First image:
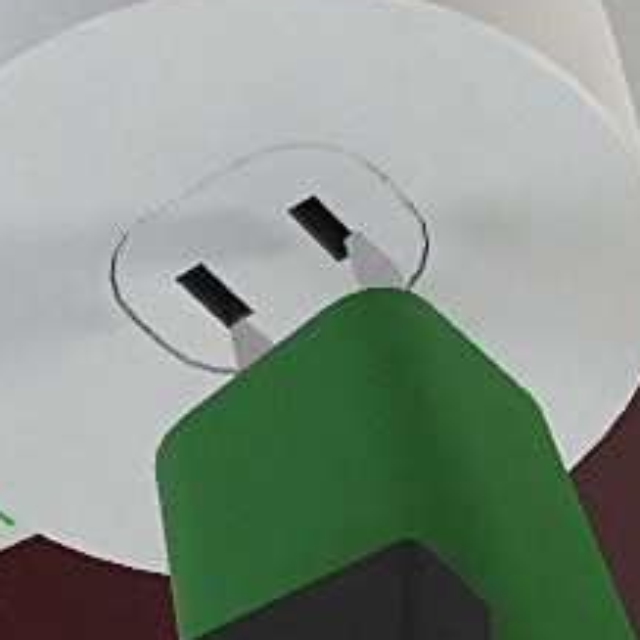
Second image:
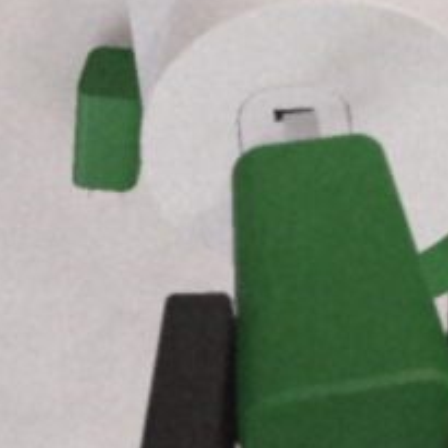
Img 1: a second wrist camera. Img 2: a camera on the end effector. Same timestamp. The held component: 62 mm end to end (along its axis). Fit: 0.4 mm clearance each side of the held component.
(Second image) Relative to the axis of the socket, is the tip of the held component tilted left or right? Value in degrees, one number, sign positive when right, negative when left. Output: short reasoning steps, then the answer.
Tip at (301,144)
50 mm back along its center line: (342,382)
If it were straight, that would be at (309,432)
The difference has a component of 33.5 px right
At about 7.53 px/mm, that's 33.5 / 7.53 = 4.4 mm
Its back end leans asin(4.4 / 50) = 5° that way, so its tip points left
Answer: -5
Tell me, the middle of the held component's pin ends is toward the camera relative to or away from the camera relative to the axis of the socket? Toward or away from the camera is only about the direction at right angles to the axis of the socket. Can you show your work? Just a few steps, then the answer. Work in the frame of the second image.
The second image: tip at (301,144), socket at (295,139)
The first image: tip at (313,294), socket at (270,262)
Let g be the gap along the axis, d the offset away from the second image's camera, and s the offset to the right in the second image
s ≈ 1.2 mm
In the second image it looks 0.9 mm out along the axis: 0.7 g + 0.71 d = 0.9
In the first image it looks 3.9 mm across the axis (right is positive): -0.81 d + 0.59 s = 3.9
Solving: g = 5.3 mm, d = -3.9 mm
Answer: Toward
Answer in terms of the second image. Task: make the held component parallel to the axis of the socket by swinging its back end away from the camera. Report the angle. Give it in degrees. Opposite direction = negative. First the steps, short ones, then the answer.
Tip at (301,144)
50 mm back along its center line: (342,382)
If it were straight, that would be at (309,432)
The difference has a component of 41.3 px toward the camera
At about 4.89 px/mm, that's 41.3 / 4.89 = 8.4 mm
Its back end leans asin(8.4 / 50) = 10° that way, so its tip points away from the camera
Answer: 10
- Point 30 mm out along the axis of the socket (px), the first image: (266,563)
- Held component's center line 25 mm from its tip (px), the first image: (381,537)
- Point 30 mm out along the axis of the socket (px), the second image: (297,278)
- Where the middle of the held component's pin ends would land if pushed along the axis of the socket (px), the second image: (300,124)
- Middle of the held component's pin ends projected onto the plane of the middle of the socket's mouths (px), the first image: (313,250)
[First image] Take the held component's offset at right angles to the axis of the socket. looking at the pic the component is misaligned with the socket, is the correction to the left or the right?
to the left
